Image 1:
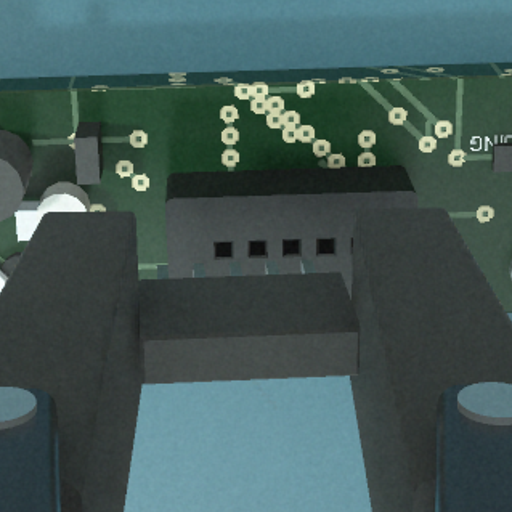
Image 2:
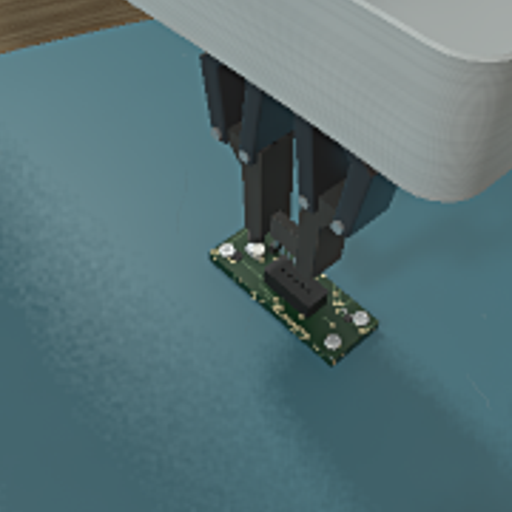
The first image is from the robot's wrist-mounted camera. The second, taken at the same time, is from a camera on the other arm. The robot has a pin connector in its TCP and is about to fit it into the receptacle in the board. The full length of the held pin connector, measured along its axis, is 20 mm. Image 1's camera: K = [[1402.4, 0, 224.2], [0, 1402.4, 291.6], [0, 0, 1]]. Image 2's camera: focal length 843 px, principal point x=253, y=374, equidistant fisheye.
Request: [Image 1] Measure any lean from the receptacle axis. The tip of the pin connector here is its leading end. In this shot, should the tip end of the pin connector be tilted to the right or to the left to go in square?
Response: It should be tilted to the right.
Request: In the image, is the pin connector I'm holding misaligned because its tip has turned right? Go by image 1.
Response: No
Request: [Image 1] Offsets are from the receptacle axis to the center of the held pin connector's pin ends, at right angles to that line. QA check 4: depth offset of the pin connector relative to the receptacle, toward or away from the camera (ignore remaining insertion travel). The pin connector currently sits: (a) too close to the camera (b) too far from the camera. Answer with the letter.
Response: a
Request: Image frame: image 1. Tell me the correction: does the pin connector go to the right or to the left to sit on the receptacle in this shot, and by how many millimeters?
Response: To the right, 6 millimeters
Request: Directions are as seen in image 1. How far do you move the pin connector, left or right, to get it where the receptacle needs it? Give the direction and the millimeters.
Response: 6 mm right
